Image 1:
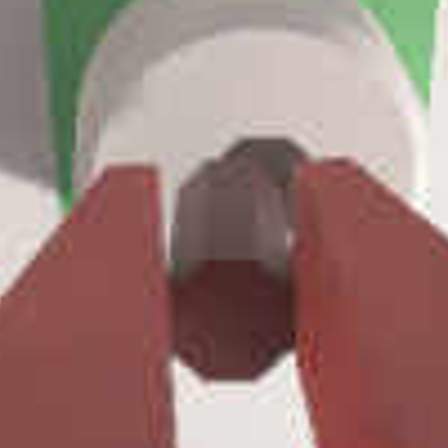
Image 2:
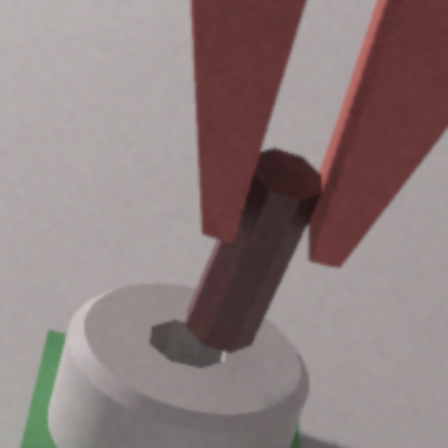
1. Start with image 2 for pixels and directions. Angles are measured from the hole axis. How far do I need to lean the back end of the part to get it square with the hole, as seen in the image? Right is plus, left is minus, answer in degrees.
-5°
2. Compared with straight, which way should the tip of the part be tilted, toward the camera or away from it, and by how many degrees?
Toward the camera, 9°
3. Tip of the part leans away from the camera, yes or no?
Yes
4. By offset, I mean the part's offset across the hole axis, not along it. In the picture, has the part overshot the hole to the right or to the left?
It has overshot to the right.
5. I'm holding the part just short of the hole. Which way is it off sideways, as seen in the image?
Right.
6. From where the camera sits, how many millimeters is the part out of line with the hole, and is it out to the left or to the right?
3.7 mm, to the right
